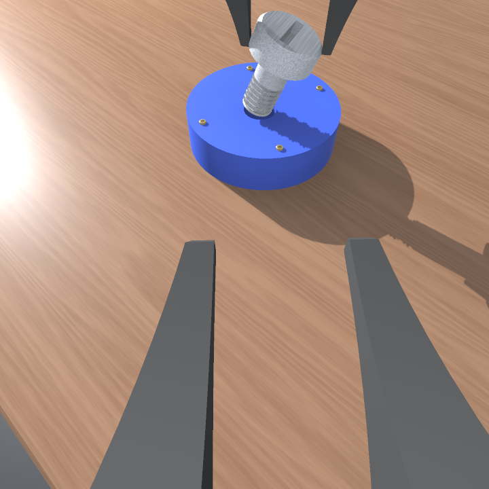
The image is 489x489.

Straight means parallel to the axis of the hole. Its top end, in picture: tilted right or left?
right
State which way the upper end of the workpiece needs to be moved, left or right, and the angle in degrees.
Left, 19.9 degrees
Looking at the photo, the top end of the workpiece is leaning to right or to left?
right
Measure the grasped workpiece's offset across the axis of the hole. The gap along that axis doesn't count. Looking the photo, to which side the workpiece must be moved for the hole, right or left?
Right
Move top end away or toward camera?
away
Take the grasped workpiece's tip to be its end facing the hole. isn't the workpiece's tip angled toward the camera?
no
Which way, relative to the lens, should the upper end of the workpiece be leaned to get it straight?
Away from the lens
